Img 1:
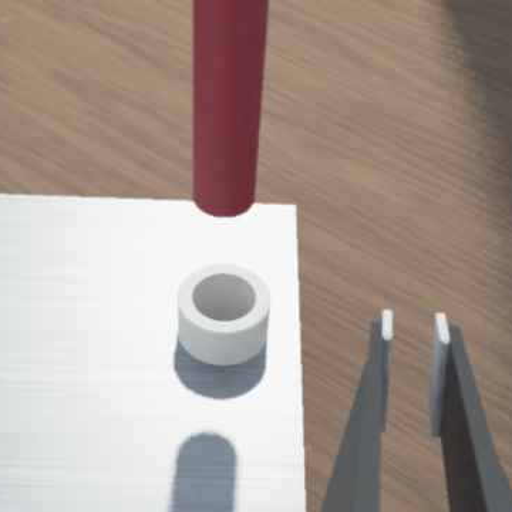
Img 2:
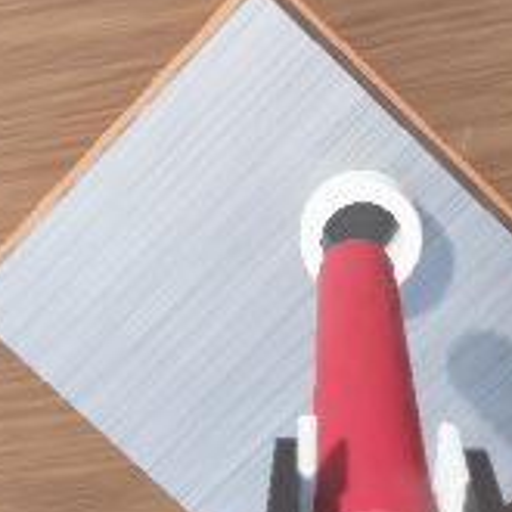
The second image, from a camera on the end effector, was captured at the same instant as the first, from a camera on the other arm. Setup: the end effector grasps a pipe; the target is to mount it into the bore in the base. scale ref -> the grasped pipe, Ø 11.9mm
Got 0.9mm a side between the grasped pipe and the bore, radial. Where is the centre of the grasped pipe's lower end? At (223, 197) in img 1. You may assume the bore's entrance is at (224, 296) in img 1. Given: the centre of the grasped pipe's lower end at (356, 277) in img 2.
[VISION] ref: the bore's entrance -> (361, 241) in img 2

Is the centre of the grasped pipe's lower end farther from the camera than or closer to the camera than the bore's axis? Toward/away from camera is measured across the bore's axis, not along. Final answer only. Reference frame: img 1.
farther
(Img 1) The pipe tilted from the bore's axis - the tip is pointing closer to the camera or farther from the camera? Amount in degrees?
closer, 1°
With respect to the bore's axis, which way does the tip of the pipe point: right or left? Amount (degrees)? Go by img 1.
0°
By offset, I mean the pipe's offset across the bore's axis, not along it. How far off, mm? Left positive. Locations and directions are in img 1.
0.7 mm
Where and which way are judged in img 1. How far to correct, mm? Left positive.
-0.7 mm
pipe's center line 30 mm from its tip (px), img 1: (228, 57)
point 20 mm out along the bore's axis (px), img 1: (226, 228)
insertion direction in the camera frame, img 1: [-0.04, 0.62, 0.78]
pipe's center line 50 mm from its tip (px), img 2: (362, 364)
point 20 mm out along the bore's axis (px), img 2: (365, 269)
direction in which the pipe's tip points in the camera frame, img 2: [0.15, -0.33, 0.93]
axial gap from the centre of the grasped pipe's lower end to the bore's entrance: 26.8 mm
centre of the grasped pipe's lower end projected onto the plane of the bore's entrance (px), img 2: (352, 238)
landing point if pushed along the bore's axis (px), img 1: (220, 291)
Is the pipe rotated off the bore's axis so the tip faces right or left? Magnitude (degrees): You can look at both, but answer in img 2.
right, 1°
